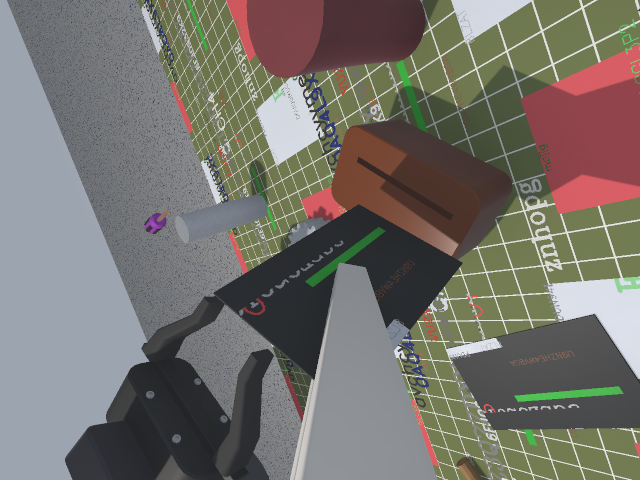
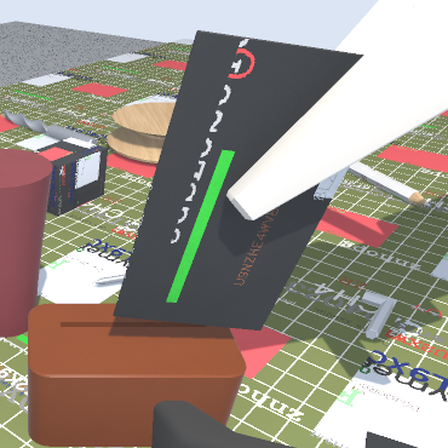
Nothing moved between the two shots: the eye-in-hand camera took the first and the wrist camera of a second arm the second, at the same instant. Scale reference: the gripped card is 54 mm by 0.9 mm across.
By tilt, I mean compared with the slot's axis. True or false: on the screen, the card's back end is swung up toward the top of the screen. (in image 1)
False

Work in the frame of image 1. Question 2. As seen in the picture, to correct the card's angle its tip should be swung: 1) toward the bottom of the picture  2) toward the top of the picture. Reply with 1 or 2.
1

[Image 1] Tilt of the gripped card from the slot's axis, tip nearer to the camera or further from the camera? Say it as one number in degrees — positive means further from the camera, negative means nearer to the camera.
3

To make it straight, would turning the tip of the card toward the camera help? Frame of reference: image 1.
Yes

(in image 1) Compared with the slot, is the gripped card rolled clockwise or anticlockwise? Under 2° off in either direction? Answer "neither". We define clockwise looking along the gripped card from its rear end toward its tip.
neither
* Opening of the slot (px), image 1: (401, 186)
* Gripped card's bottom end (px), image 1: (407, 232)
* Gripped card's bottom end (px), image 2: (187, 323)
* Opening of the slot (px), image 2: (133, 324)
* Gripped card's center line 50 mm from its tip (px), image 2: (244, 187)
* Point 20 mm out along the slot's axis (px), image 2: (140, 279)
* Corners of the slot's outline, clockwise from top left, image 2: (60, 322), (205, 322), (207, 327), (60, 327)
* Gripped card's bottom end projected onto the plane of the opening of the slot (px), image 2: (182, 344)
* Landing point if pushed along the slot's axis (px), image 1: (418, 226)
